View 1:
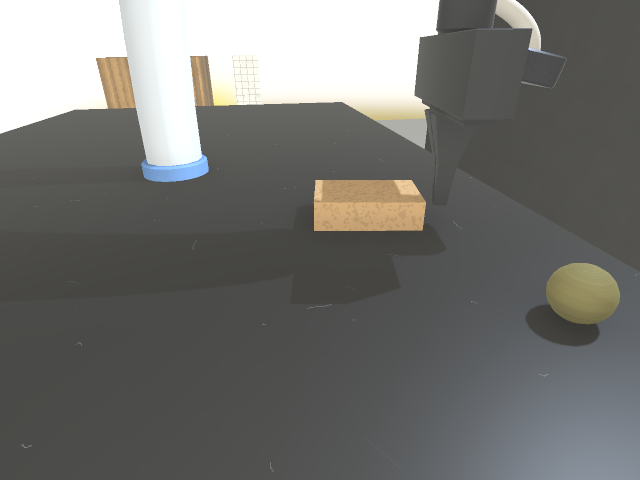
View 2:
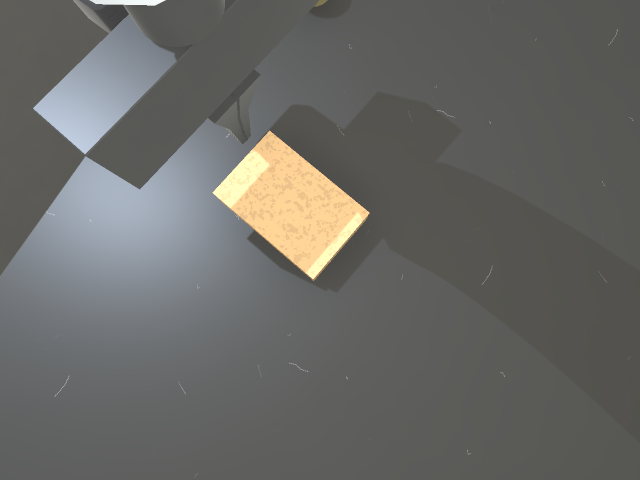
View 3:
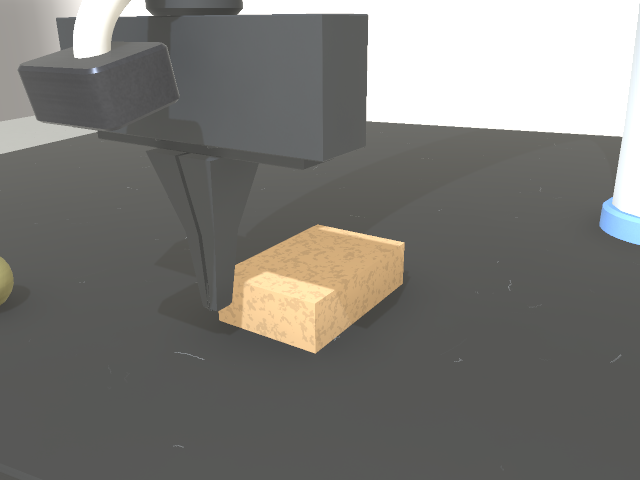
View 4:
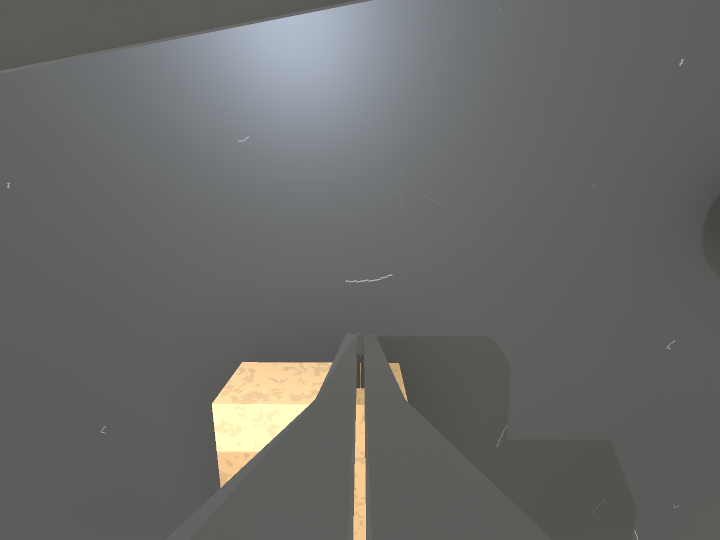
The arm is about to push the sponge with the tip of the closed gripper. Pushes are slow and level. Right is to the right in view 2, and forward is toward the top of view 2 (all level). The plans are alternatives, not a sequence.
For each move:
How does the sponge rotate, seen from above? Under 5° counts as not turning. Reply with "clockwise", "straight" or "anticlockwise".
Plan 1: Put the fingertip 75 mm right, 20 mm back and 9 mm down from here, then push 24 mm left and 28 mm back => straight
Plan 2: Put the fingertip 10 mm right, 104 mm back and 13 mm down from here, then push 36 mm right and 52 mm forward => straight
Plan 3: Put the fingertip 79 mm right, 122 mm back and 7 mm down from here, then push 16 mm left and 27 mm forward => straight
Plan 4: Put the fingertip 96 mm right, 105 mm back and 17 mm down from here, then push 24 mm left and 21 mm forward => straight
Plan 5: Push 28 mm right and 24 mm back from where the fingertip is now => clockwise
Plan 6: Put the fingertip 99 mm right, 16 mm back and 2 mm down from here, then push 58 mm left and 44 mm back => straight
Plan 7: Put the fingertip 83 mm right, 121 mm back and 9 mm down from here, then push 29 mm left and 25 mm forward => clockwise
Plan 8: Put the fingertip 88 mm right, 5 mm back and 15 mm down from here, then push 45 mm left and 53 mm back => straight
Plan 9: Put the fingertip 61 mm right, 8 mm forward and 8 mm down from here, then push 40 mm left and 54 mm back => anticlockwise
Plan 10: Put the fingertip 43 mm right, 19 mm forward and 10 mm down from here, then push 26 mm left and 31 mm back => anticlockwise
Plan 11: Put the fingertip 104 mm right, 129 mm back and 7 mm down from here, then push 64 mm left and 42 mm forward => clockwise
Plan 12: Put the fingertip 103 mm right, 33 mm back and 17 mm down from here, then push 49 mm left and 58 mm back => clockwise
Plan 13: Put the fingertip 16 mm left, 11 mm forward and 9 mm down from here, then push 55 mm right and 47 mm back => clockwise
